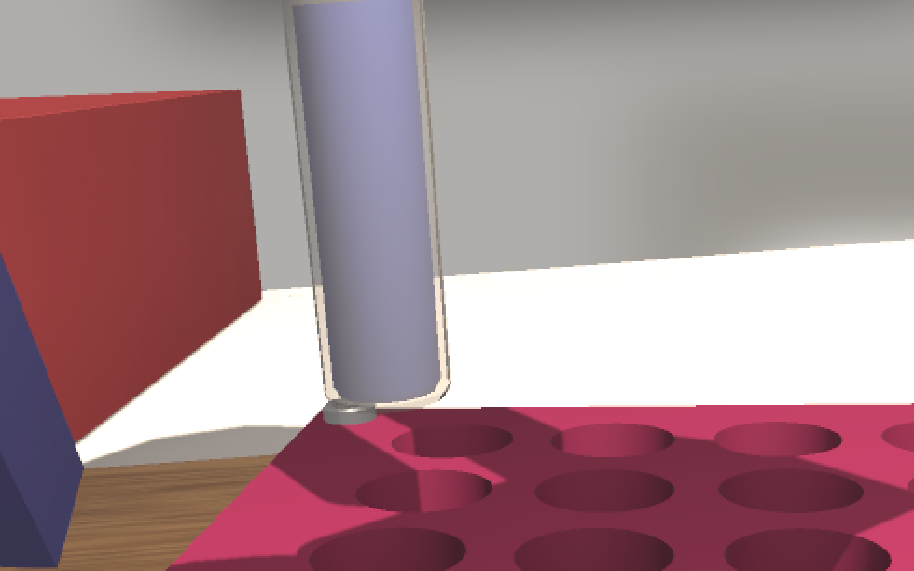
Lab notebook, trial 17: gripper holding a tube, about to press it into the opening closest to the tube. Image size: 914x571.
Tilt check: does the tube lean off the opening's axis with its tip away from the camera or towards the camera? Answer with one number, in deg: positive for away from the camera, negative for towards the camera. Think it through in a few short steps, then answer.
If it were straight, the tube would be seen about 76° from end-on
It's seen about 75° from end-on
Its rear end leans 76 - 75 = 1° towards the camera, so its tip points away from the camera
=> 1

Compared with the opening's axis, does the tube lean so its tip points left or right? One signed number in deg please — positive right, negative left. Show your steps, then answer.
Tip at (388, 397)
30 mm back along its center line: (360, 93)
If it were straight, that would be at (366, 92)
The difference has a component of 5.5 px left
At about 10.47 px/mm, that's 5.5 / 10.47 = 0.5 mm
Its rear end leans asin(0.5 / 30) = 1° that way, so its tip points right
=> 1

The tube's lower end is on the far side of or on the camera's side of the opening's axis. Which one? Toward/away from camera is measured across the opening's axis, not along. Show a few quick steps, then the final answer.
Tip at (388, 397), opening at (424, 490)
Gap along the axis ≈ 11.7 mm
Pushed straight in, it lands at (396, 503)
Its miss has a component of 11.7 px towards the camera
Scale that way ≈ 2.84 px/mm
Offset = 11.7 / 2.84 = 4.1 mm
=> camera's side

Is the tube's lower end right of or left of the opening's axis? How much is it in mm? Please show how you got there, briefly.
Tip at (388, 397), opening at (424, 490)
Gap along the axis ≈ 11.7 mm
Pushed straight in, it lands at (396, 503)
Its miss has a component of 28.6 px left
Scale that way ≈ 9.22 px/mm
Offset = 28.6 / 9.22 = 3.1 mm
=> left, 3.1 mm

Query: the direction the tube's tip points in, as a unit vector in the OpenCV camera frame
[0.05, 0.92, 0.38]
